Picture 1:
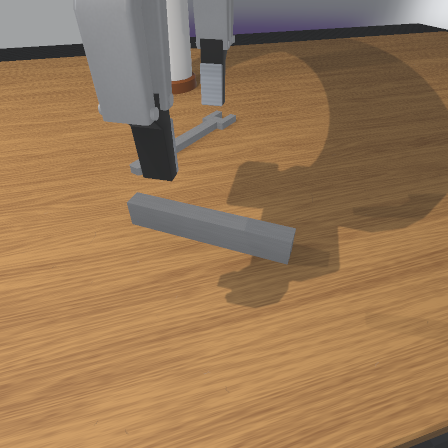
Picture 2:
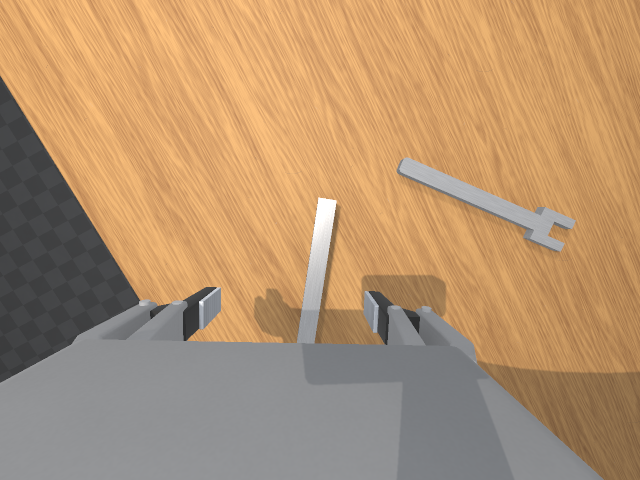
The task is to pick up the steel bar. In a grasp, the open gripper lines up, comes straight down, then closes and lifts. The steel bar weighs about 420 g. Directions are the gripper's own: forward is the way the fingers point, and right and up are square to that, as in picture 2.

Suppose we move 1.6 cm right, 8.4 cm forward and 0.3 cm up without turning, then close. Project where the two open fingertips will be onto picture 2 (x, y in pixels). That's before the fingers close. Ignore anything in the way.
(269, 267) and (362, 270)

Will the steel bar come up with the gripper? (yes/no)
yes
